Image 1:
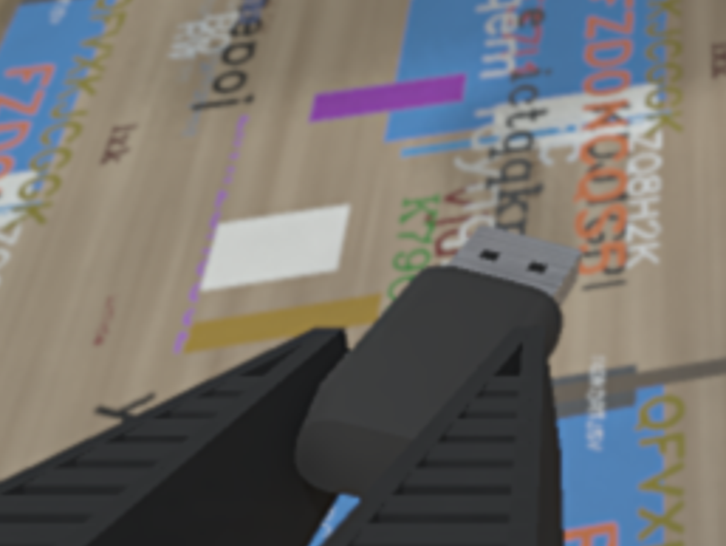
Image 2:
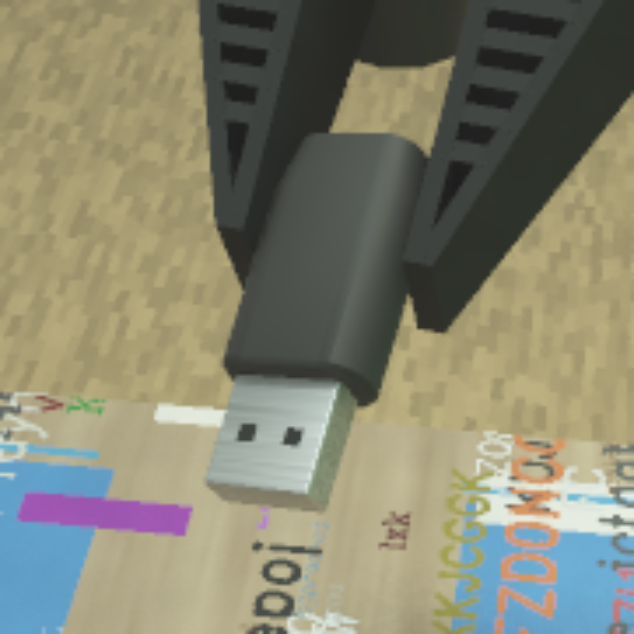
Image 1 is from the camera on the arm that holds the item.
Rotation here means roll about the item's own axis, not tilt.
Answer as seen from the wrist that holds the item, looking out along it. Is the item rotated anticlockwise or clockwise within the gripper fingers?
Clockwise
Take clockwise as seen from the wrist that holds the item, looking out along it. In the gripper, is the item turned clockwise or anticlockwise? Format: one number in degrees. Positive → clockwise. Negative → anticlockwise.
17
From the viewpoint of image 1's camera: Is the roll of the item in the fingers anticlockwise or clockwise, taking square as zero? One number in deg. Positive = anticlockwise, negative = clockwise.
-17
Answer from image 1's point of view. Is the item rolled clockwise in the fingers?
Yes
